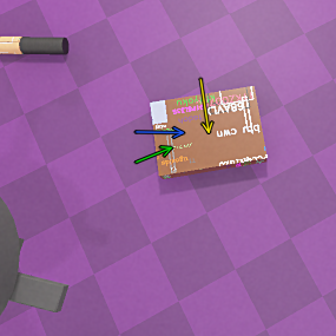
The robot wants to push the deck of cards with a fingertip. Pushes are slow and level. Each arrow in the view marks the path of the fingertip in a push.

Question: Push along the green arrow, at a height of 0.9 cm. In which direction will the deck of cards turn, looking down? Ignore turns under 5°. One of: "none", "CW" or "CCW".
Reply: none

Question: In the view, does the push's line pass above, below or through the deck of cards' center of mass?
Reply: Through it

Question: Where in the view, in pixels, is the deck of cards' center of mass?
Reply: (208, 132)

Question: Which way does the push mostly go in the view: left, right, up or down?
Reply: right

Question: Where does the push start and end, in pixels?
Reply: From (135, 162) to (171, 147)
